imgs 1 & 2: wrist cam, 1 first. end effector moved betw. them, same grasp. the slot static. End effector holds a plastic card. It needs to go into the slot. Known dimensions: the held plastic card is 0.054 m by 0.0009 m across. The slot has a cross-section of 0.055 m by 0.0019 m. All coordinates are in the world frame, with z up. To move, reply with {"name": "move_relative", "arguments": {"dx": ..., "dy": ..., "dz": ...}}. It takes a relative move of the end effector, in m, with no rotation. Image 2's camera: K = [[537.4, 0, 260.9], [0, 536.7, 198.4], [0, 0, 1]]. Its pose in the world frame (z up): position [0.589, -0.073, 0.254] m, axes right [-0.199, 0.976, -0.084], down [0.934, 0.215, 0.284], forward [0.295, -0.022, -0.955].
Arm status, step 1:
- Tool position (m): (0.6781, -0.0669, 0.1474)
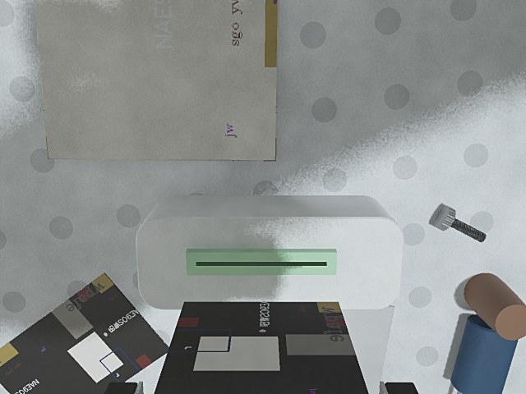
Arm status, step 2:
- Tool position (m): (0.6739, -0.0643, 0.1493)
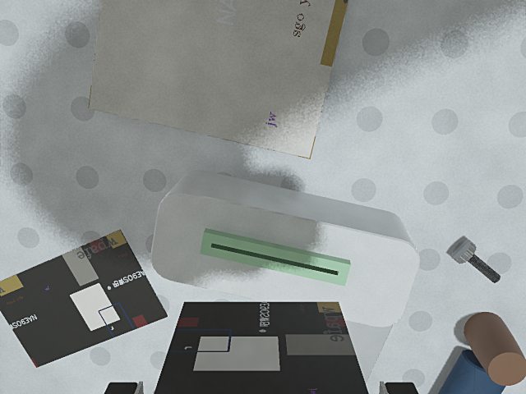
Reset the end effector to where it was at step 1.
{"name": "move_relative", "arguments": {"dx": 0.0042, "dy": -0.0026, "dz": -0.0019}}
